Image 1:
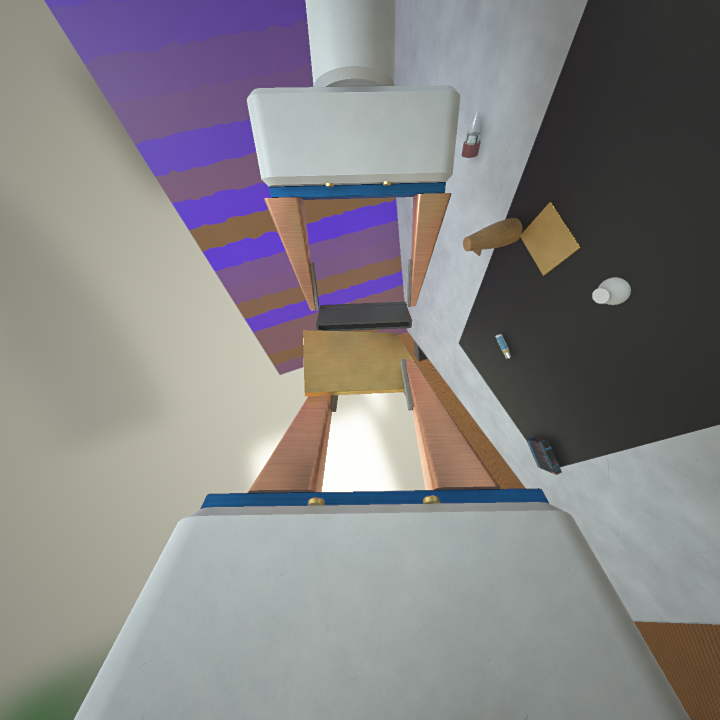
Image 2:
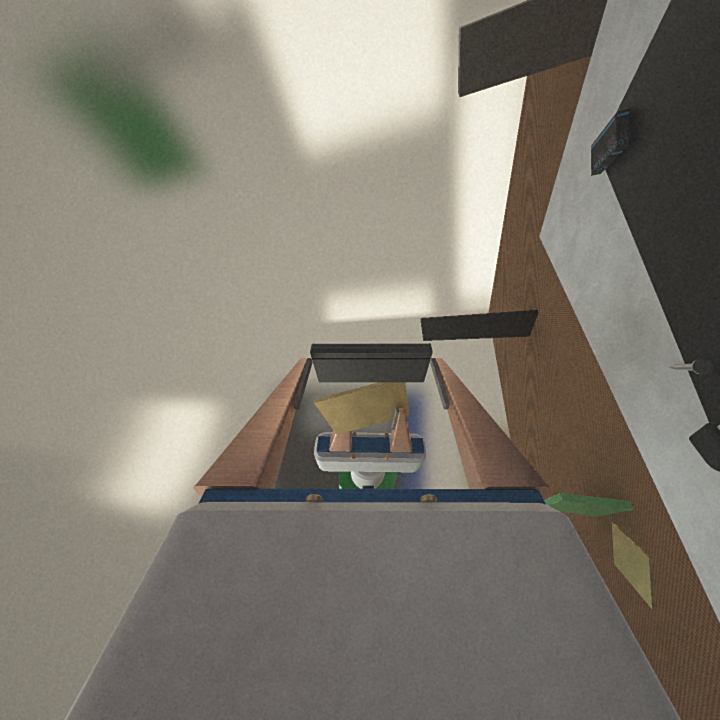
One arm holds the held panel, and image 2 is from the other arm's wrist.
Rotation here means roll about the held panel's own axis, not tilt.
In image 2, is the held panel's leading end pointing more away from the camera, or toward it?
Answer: toward
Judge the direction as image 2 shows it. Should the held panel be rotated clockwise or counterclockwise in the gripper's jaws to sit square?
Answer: clockwise
